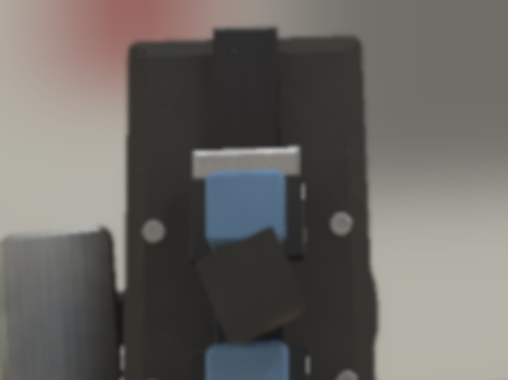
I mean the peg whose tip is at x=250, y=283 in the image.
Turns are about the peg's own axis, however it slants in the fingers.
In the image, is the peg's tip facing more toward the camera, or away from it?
Toward

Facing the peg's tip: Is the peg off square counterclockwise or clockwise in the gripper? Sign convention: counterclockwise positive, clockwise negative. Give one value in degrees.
+23

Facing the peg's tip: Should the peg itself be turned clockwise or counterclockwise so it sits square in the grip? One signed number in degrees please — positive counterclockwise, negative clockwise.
-23
